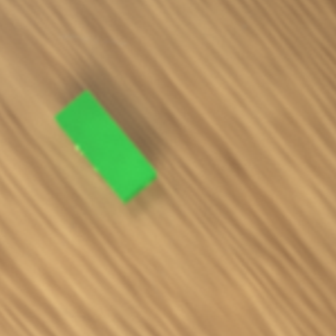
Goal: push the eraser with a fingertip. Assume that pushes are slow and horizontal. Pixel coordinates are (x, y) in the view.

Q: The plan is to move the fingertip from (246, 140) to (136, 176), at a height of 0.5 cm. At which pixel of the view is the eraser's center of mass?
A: (106, 148)

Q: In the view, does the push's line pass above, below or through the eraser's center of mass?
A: Below it

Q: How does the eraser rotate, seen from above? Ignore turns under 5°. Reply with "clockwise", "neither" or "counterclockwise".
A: clockwise
